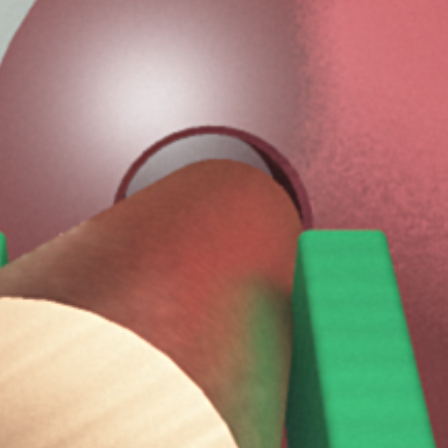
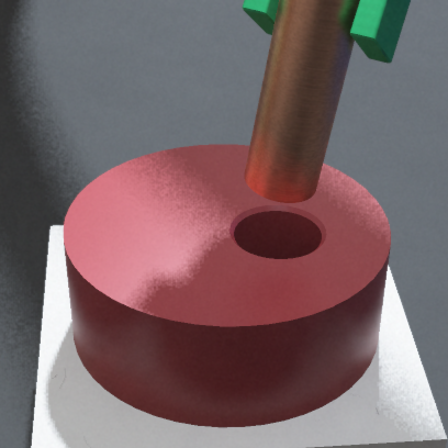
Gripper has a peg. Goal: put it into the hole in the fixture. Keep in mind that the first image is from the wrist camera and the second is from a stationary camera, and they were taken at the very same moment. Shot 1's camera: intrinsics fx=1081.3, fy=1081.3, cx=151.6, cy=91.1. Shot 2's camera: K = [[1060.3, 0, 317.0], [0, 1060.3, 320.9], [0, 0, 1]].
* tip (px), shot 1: [219, 242]
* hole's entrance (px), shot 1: [211, 226]
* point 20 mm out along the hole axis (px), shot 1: [219, 244]
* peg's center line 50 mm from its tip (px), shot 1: [166, 321]
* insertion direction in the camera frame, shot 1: [0.00, 0.01, 1.00]
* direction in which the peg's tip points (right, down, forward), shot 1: [0.16, 0.00, 0.99]
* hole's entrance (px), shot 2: [278, 231]
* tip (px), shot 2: [280, 180]
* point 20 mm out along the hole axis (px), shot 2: [280, 176]
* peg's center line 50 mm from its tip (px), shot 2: [314, 33]
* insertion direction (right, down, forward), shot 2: [-0.06, 0.78, 0.62]
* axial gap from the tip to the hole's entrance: 19 mm
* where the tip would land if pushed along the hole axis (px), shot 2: [278, 231]
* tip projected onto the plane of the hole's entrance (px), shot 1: [211, 226]

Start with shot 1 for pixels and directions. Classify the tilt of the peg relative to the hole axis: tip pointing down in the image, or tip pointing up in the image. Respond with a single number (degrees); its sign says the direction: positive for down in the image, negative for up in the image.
-1
